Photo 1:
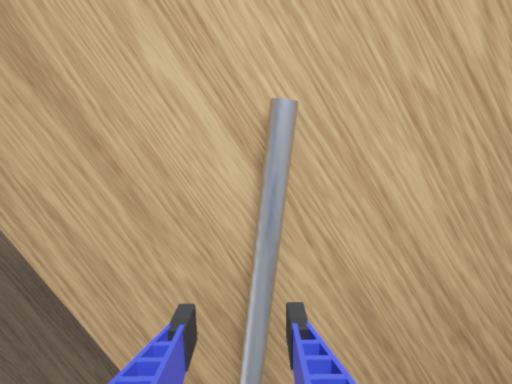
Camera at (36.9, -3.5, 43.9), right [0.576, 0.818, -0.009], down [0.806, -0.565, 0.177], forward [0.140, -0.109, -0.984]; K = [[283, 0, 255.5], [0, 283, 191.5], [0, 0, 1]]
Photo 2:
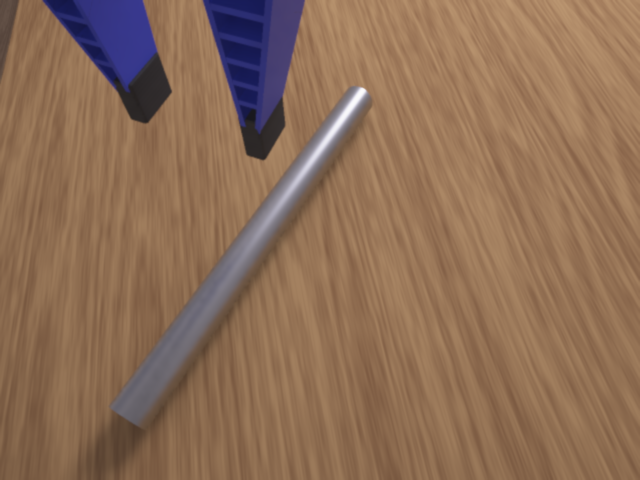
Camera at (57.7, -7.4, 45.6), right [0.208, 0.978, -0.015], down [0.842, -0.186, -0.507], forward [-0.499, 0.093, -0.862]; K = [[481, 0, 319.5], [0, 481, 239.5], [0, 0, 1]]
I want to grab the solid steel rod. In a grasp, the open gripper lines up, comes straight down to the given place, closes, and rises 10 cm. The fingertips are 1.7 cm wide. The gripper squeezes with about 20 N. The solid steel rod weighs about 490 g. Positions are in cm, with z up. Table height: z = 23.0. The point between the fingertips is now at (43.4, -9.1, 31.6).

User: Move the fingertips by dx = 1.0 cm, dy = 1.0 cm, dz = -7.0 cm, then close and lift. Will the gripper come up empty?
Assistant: Yes

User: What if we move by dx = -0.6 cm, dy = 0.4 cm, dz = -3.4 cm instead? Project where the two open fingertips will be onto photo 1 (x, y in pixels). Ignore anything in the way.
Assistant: (209, 274) and (281, 273)

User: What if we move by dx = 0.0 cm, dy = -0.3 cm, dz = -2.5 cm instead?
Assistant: (201, 297) and (276, 296)

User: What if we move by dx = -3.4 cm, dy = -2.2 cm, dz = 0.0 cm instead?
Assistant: (116, 293) and (206, 292)

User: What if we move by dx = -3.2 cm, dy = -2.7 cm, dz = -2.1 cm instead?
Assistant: (130, 281) and (208, 279)
